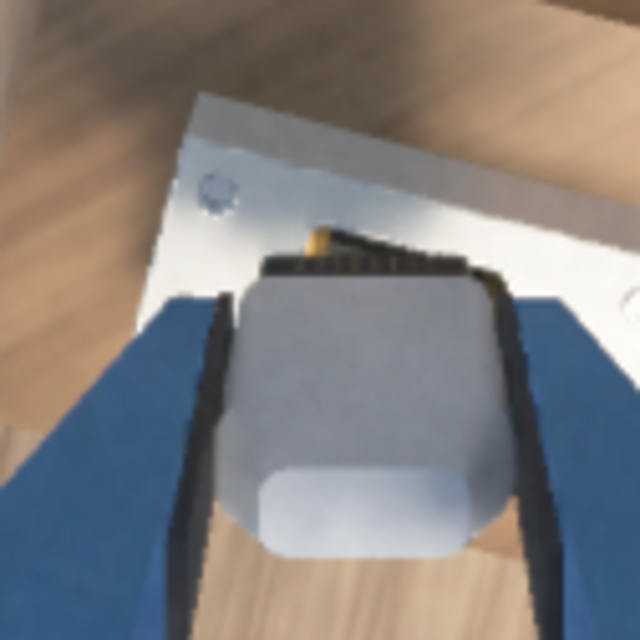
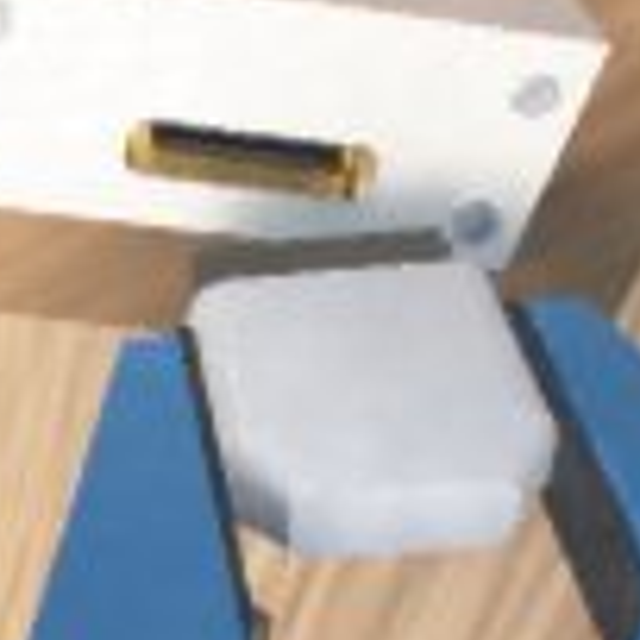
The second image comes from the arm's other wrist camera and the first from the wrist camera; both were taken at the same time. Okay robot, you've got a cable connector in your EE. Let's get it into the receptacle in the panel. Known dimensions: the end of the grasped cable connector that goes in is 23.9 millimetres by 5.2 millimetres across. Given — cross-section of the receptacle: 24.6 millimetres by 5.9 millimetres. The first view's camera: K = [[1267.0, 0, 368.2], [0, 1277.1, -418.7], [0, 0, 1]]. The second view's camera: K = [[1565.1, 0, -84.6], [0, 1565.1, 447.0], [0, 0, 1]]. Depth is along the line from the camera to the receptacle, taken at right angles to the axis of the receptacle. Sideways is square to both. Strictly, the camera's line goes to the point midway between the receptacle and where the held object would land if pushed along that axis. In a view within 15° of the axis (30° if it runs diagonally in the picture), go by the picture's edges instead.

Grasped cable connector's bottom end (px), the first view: (365, 276)
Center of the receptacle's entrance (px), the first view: (406, 272)
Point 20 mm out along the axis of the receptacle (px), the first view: (411, 376)
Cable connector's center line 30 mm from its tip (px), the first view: (364, 462)
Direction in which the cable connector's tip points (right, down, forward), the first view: [0.00, 0.00, 1.00]
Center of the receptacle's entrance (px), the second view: (250, 161)
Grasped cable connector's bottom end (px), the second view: (316, 258)
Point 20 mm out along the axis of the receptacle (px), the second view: (284, 277)
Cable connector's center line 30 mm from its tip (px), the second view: (384, 468)
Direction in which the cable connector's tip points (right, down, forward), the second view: [0.01, -0.66, 0.75]
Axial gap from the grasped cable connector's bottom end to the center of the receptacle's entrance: 10 mm
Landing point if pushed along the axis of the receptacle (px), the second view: (297, 200)
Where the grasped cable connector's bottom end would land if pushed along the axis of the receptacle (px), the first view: (365, 229)
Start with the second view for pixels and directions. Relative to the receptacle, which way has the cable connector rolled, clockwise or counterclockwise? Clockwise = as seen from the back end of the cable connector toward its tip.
Counterclockwise
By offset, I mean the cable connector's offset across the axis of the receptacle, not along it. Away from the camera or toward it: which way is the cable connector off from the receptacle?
away
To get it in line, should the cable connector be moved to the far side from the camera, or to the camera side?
To the camera side, 6 mm.
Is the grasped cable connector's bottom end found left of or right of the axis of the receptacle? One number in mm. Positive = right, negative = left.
3
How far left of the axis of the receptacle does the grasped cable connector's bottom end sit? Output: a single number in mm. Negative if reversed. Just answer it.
-3
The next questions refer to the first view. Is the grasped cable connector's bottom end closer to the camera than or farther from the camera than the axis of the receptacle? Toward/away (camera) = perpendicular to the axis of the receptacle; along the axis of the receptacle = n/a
Closer
